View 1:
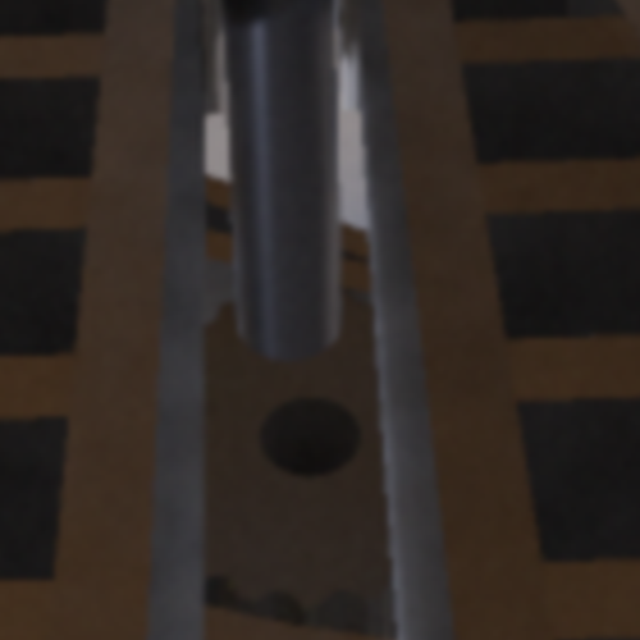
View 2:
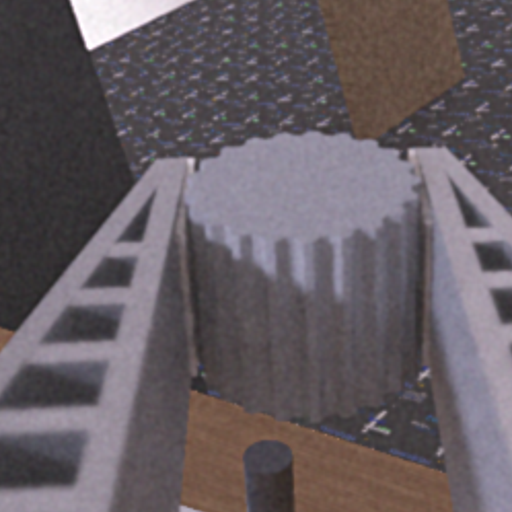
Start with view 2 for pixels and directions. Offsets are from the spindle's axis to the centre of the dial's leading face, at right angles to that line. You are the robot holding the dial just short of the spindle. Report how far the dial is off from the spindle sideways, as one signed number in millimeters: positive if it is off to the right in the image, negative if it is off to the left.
+5 mm
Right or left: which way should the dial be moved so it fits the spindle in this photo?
left
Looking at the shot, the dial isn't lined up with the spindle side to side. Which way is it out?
Right
